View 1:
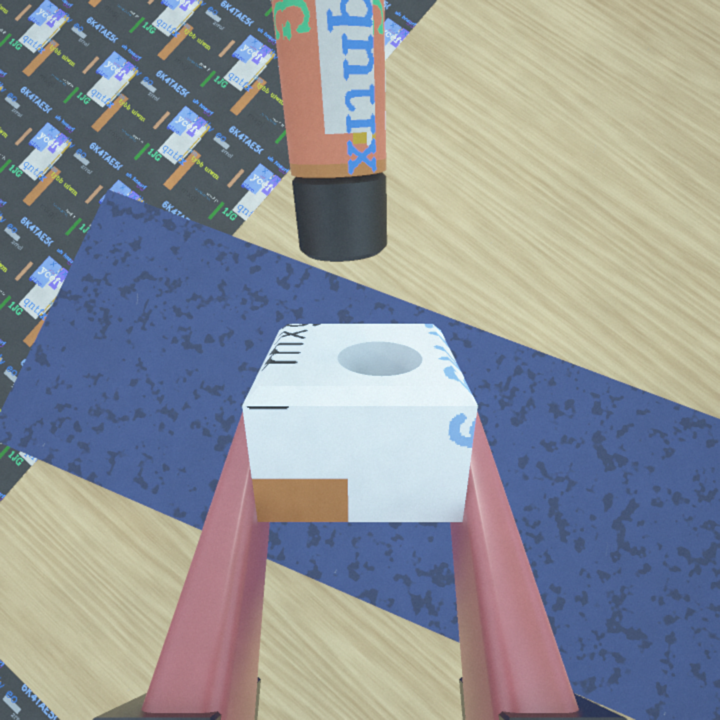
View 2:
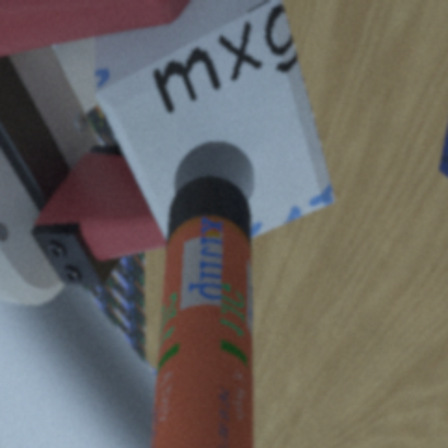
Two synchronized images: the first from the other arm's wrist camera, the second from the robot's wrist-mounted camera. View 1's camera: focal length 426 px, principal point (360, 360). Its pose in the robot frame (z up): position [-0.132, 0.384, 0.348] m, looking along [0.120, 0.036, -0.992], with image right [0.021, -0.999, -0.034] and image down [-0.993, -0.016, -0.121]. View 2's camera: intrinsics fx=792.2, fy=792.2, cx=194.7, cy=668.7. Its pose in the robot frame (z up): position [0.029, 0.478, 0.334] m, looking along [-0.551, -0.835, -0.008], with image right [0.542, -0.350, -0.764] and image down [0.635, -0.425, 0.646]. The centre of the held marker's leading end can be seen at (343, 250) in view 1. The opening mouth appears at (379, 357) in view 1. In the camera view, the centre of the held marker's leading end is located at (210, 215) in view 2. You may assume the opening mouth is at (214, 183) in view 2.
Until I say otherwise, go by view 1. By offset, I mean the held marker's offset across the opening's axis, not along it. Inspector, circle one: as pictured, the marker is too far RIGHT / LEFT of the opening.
Left

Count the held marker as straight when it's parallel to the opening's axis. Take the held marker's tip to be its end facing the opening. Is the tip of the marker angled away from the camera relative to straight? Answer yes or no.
yes

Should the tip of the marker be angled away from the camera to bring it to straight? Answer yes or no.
no

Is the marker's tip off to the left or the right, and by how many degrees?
The right, 2°
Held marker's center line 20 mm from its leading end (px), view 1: (335, 121)
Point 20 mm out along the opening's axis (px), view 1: (381, 254)
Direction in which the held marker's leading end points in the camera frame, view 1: [0.04, 0.87, 0.49]
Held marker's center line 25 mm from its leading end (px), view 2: (207, 303)
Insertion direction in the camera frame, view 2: [-0.07, -0.88, 0.48]
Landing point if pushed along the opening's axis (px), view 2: (202, 152)
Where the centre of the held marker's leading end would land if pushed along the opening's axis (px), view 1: (345, 357)

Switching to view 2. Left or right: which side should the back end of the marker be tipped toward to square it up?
Right

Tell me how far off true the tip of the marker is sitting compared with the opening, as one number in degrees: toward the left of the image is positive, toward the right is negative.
-5°

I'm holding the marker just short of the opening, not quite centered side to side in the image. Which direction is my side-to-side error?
Leftward.

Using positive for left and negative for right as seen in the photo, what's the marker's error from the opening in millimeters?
+1.7 mm

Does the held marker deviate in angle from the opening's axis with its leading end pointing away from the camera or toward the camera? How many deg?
Away, 1°

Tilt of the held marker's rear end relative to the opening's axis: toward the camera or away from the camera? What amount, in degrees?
Toward, 1°
